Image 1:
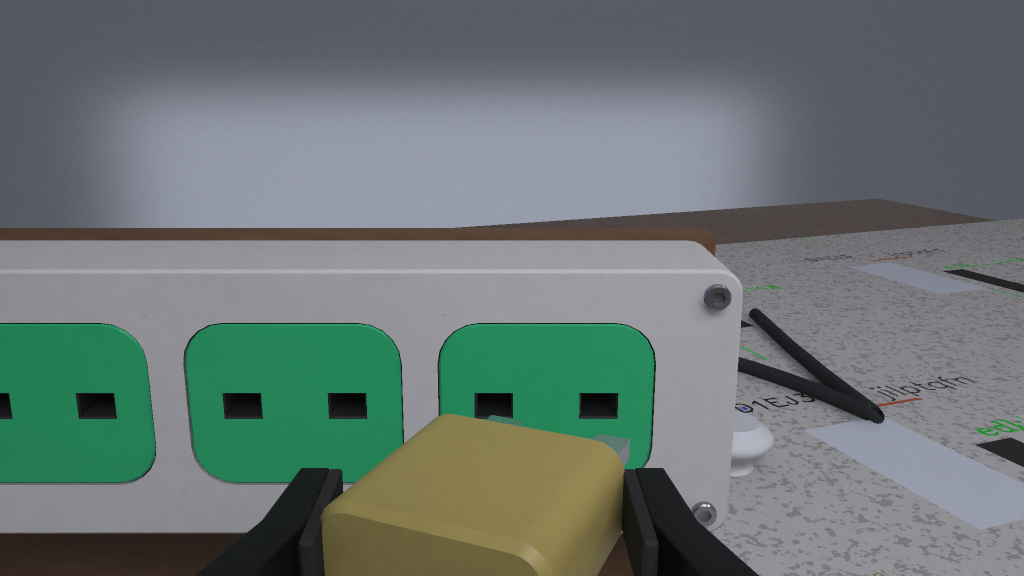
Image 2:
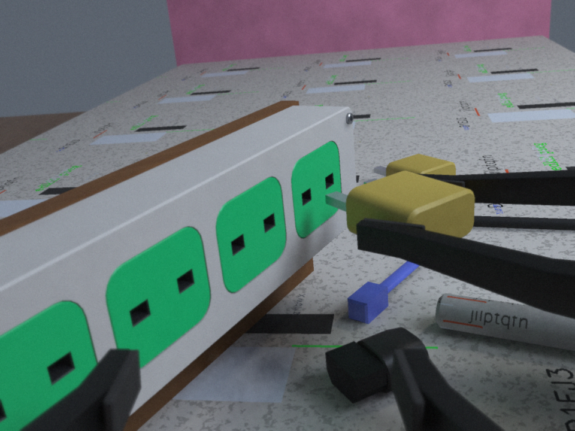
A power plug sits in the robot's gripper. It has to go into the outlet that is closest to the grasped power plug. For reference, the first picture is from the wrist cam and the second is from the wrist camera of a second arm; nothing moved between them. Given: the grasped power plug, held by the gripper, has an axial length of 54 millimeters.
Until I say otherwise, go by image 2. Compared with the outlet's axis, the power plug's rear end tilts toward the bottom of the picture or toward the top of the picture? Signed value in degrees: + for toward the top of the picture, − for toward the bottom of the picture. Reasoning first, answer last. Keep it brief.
Tip at (349, 190)
50 mm back along its center line: (436, 221)
If it were straight, that would be at (463, 201)
The difference has a component of 22.1 px toward the bottom of the picture
At about 2.57 px/mm, that's 22.1 / 2.57 = 8.6 mm
Its rear end leans asin(8.6 / 50) = 10° that way, so its tip points toward the top of the picture
=> -10
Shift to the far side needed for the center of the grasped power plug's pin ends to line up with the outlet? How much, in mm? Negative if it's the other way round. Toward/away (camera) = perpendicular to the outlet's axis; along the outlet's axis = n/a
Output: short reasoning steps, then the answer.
Image 2: tip at (349, 190), outlet at (318, 188)
Image 1: tip at (559, 435), outlet at (546, 405)
Let g be the gap along the axis, d the offset away from image 2's camera, and s the offset downward in image 2
s ≈ -0.6 mm
In image 2 it looks 13.8 mm out along the axis: 0.89 g + 0.47 d = 13.8
In image 1 it looks 1.8 mm across the axis (right is positive): 0.87 d - 0.49 s = 1.8
Solving: g = 14.6 mm, d = 1.7 mm
=> -1.7
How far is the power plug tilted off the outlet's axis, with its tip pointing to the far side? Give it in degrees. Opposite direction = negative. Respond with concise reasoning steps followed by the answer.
If it were straight, the power plug would be seen about 65° from end-on
It's seen about 44° from end-on
Its rear end leans 65 - 44 = 21° to the near side, so its tip points to the far side
=> 21
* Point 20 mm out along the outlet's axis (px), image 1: (551, 446)
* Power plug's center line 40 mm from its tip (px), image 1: (469, 538)
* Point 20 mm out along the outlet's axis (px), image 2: (359, 192)
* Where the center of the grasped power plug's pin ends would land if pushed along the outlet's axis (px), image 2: (320, 187)
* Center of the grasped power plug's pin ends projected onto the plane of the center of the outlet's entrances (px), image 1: (554, 406)
